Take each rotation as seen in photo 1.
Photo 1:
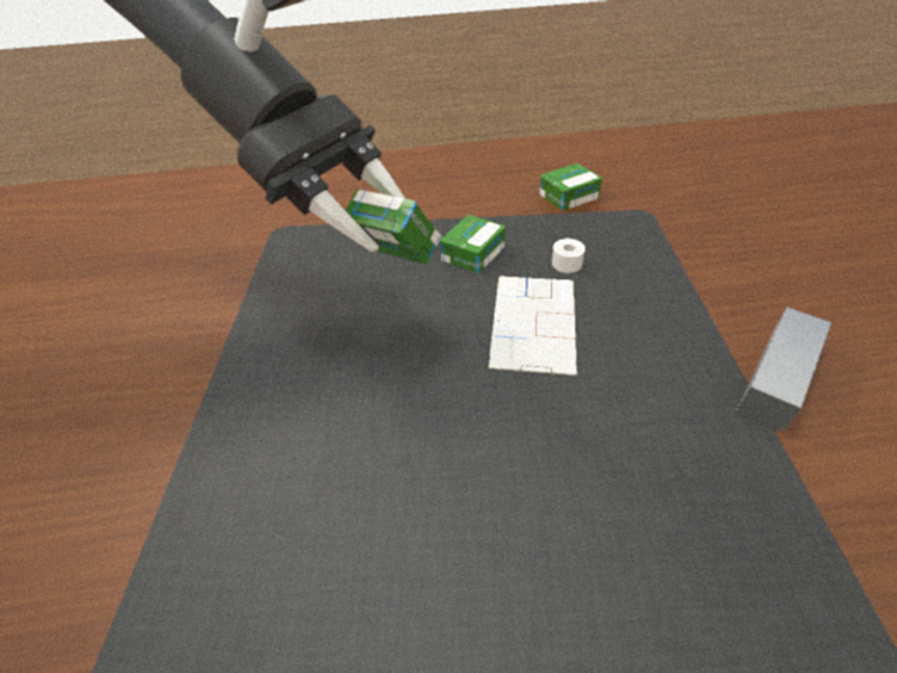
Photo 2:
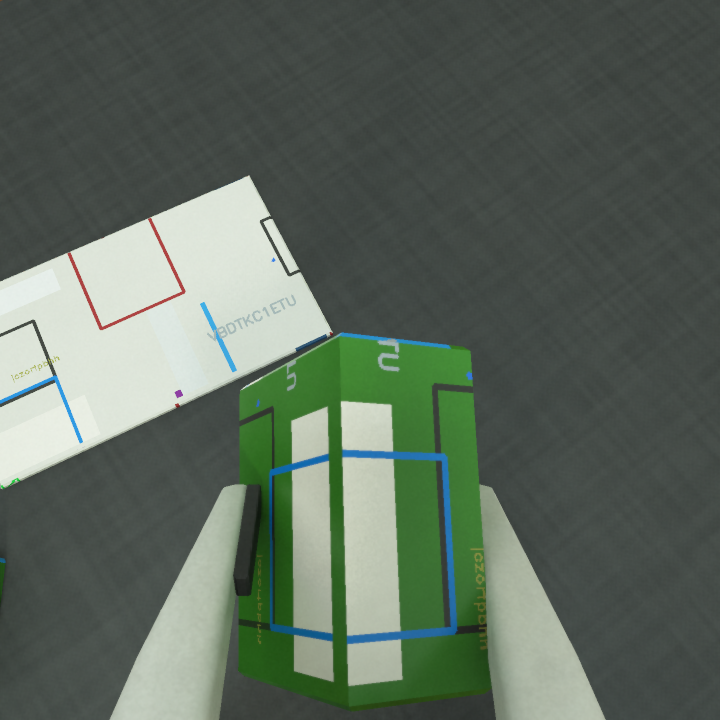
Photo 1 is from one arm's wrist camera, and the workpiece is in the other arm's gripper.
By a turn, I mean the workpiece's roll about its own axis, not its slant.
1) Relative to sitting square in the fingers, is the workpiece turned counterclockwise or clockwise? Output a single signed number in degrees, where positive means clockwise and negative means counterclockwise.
-28
